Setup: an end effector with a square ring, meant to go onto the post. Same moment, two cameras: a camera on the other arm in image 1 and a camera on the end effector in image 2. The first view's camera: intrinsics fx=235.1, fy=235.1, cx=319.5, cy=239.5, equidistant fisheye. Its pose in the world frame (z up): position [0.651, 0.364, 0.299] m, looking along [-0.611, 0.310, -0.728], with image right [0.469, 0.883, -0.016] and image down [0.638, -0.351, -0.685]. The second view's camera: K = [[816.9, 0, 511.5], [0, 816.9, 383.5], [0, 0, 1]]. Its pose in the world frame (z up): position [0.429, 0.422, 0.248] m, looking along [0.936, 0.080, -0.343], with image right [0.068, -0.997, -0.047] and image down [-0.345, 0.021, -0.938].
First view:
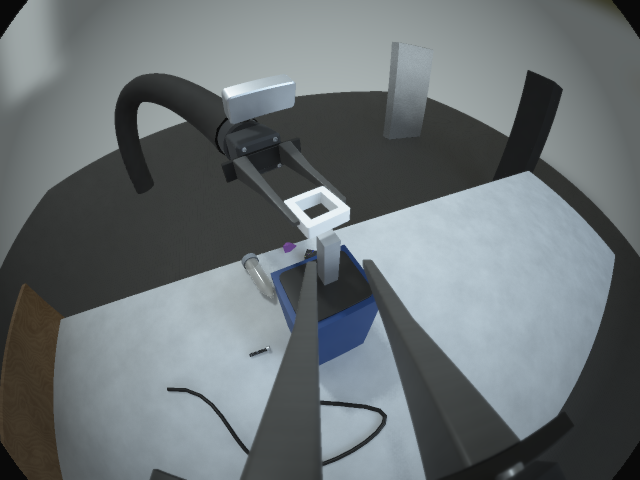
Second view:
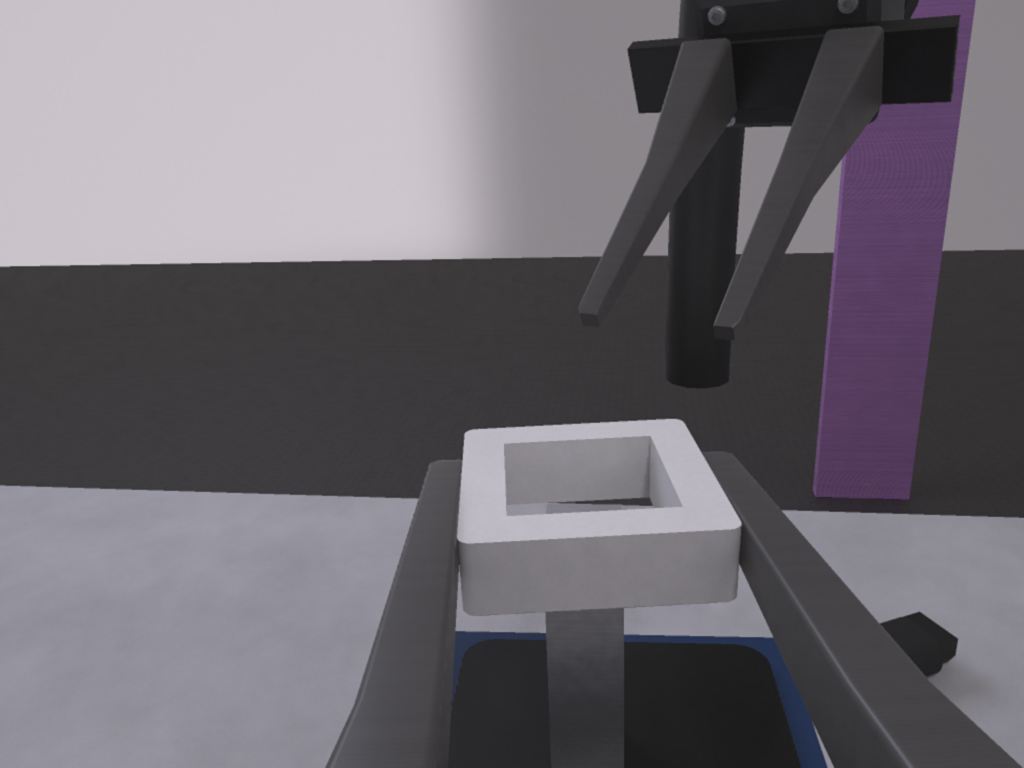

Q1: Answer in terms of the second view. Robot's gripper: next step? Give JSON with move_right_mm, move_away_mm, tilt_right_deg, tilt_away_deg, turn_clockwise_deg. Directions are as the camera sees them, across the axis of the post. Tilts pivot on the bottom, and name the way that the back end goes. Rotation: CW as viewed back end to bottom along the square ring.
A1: {"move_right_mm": -0.4, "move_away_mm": 17.2, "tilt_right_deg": 0, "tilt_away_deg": 0, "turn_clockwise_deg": 7}
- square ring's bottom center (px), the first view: (316, 216)
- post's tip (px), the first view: (328, 237)
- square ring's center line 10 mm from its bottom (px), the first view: (316, 205)
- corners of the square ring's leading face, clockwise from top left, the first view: (284, 212), (323, 196), (350, 220), (308, 240)
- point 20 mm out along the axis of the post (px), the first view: (328, 216)
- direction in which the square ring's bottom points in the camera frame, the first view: [0.02, 0.68, 0.73]
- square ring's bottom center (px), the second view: (586, 538)
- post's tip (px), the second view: (583, 523)
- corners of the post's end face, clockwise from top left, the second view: (546, 504), (621, 504), (624, 543), (542, 543)
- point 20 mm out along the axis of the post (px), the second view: (581, 413)
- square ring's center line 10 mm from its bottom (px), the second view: (585, 476)
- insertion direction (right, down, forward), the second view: [0.05, 0.94, 0.34]
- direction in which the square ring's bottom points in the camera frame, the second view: [0.05, 0.94, 0.34]
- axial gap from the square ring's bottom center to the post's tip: 7.4 mm
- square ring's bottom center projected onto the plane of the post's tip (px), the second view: (587, 581)
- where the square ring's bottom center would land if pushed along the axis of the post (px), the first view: (316, 223)
